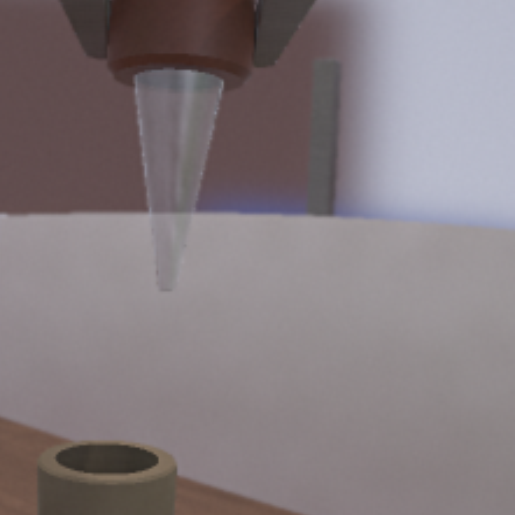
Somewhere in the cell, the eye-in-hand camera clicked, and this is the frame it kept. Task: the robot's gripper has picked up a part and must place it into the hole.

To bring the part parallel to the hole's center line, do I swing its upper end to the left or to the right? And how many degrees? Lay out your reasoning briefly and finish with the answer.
Tip at x=167, y=289
30 mm back along its center line: x=180, y=50
If it were straight, that would be at x=180, y=51
The difference has a component of 0.0 px to the left
At about 8.15 px/mm, that's 0.0 / 8.15 = 0.0 mm
Its upper end leans asin(0.0 / 30) = 0° that way
=> 0 deg
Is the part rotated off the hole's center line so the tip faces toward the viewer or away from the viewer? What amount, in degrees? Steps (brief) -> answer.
If it were straight, the part would be seen about 87° from end-on
It's seen about 86° from end-on
Its upper end leans 87 - 86 = 1° toward the viewer, so its tip points away from the viewer
=> away, 1 deg
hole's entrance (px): x=107, y=458
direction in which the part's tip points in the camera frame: [-0.05, 0.97, 0.22]
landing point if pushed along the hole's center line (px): x=159, y=461
